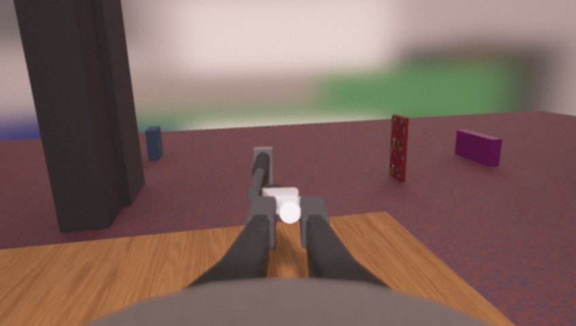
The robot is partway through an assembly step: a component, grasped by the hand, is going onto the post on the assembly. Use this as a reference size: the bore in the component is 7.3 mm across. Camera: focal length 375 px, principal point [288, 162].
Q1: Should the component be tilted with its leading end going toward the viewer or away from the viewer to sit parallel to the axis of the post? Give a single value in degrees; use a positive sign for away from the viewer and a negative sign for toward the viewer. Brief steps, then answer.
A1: Leading end at [270, 193]
50 mm back along its center line: [282, 204]
If it were straight, that would be at [265, 228]
The difference has a component of 25.0 px toward the viewer
At about 1.97 px/mm, that's 25.0 / 1.97 = 12.7 mm
Its tail end leans asin(12.7 / 50) = 15° that way, so its leading end points away from the viewer
Final answer: -15
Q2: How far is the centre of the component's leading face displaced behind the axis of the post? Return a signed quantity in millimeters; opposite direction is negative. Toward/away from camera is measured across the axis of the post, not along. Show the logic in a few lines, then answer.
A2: Leading end at [270, 193], post at [253, 195]
Gap along the axis ≈ 4.3 mm
Pushed straight on, it lands at [270, 190]
Its miss has a component of 8.2 px toward the viewer
Scale that way ≈ 1.54 px/mm
Offset = 8.2 / 1.54 = 5.3 mm
Final answer: -5.3
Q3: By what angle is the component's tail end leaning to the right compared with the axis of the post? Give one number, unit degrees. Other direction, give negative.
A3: 6
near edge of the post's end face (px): [254, 190]
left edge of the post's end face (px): [248, 194]
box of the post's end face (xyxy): [247, 190, 258, 200]
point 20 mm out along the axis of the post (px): [250, 208]
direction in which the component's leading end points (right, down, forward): [-0.16, -0.03, 0.99]
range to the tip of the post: 23.3 cm
